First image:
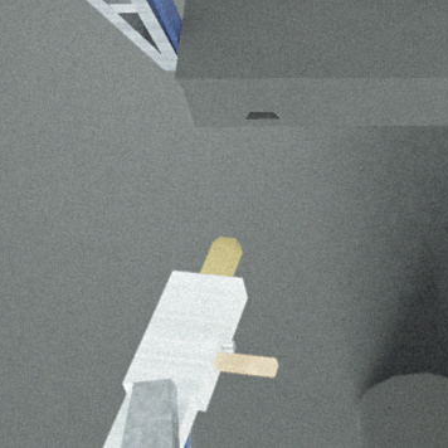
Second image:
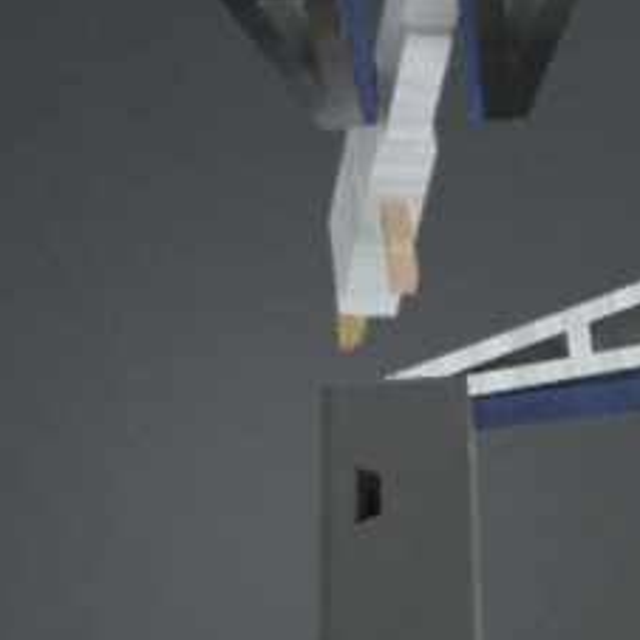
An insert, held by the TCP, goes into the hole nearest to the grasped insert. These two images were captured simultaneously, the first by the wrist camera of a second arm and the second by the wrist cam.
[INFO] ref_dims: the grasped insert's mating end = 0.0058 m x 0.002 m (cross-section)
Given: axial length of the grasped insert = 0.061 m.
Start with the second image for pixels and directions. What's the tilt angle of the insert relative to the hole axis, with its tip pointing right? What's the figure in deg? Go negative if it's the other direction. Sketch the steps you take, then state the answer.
Tip at (346, 336)
30 mm back along its center line: (396, 114)
If it were straight, that would be at (310, 162)
The difference has a component of 95.3 px right
At about 11.43 px/mm, that's 95.3 / 11.43 = 8.3 mm
Its back end leans asin(8.3 / 30) = 16° that way, so its tip points left
=> -16
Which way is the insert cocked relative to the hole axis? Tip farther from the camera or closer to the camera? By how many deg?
9° closer
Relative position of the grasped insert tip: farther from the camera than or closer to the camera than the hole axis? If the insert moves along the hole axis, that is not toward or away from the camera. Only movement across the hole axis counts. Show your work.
The second image: tip at (346, 336), hole at (368, 494)
The first image: tip at (228, 240), hole at (262, 116)
Let g be the gap along the axis, d the offset away from the second image's camera, and s the offset to the right in the second image
s ≈ 1.1 mm
In the second image it looks 15.5 mm out along the axis: 0.46 g + 0.89 d = 15.5
In the first image it looks 22.2 mm out along the axis: 0.85 g + 0.17 d - 0.5 s = 22.2
Solving: g = 26.0 mm, d = 4.0 mm
=> farther
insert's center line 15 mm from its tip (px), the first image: (200, 309)
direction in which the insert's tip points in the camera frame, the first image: [0.15, -0.67, 0.73]
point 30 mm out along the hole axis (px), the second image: (338, 353)
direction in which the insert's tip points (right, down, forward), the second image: [-0.23, 0.70, 0.68]
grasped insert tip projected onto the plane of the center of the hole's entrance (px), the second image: (371, 459)
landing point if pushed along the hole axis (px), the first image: (239, 115)
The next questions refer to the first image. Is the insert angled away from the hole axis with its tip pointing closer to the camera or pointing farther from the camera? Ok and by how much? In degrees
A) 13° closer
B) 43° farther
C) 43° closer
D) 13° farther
D
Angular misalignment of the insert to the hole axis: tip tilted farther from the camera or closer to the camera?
farther
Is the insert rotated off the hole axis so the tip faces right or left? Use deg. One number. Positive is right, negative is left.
13
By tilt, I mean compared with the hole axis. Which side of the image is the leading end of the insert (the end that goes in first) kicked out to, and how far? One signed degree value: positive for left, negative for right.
-13°
